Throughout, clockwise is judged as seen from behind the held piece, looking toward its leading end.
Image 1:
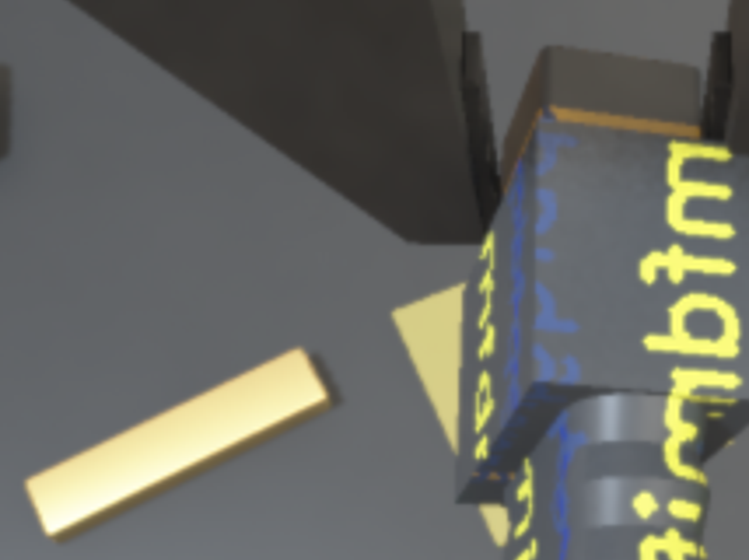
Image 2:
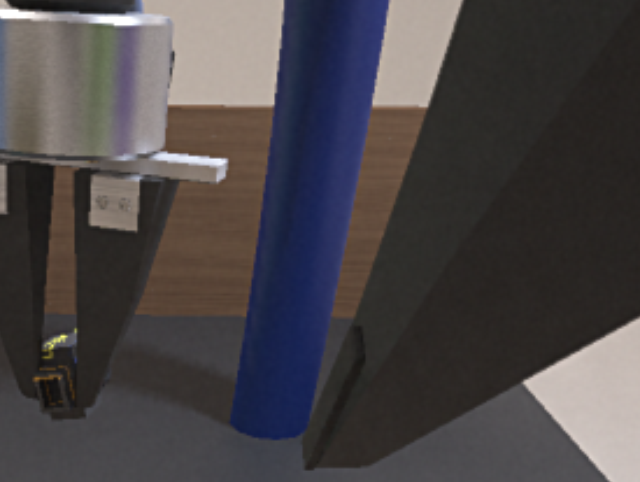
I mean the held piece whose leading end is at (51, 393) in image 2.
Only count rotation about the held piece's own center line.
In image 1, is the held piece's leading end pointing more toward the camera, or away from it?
away
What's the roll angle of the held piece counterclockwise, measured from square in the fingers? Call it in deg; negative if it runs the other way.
-15
